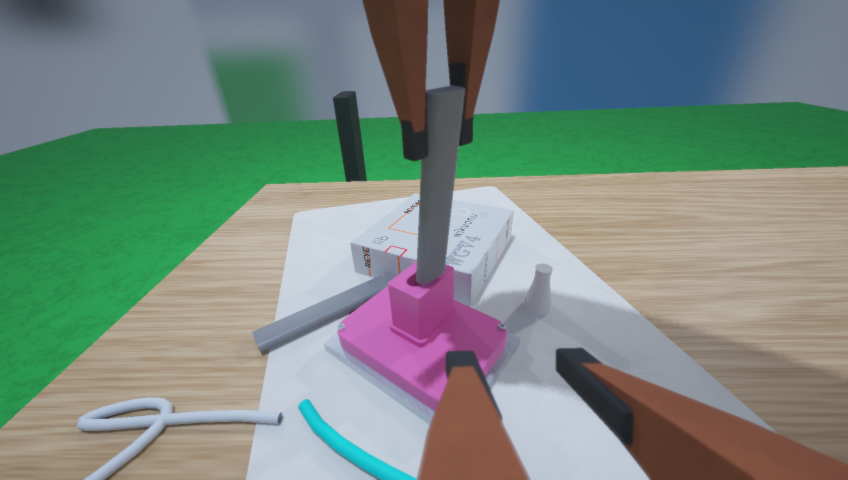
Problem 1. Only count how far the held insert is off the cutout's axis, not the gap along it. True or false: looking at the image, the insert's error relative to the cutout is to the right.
True
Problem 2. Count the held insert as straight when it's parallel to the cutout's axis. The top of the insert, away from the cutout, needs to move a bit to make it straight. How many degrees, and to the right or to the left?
5° to the left
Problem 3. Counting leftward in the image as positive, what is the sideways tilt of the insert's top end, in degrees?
-5°
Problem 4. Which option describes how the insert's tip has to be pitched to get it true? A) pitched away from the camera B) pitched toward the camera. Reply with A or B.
B
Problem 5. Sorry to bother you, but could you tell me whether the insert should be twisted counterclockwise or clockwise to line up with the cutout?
Counterclockwise
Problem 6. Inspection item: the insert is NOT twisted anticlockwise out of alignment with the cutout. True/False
True
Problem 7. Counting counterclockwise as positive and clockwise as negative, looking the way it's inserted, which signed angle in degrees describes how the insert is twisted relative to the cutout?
-9°
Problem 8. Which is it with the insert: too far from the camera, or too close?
Too close to the camera, 4 mm.
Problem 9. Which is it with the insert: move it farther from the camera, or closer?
Move it farther from the camera, 4 mm.
